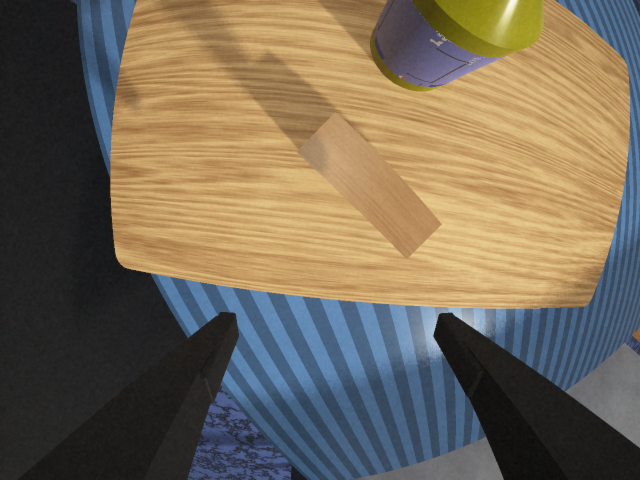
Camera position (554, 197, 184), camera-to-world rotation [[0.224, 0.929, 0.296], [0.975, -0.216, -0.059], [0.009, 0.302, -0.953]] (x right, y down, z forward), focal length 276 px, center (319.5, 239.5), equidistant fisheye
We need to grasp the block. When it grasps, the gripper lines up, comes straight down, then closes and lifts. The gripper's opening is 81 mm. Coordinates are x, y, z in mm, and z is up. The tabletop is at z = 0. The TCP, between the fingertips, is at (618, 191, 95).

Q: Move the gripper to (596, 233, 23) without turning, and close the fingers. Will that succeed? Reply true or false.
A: true

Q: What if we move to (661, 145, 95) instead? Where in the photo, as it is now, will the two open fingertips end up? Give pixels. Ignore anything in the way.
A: (191, 397) and (345, 409)

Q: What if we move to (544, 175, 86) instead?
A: (153, 152) and (365, 146)

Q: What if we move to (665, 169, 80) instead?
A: (239, 381) and (388, 383)

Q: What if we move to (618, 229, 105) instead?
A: (331, 323) and (520, 311)

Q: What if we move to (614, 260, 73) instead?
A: (396, 259) and (530, 258)

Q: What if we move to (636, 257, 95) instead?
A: (407, 328) and (545, 313)

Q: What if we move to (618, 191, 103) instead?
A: (232, 336) and (442, 336)
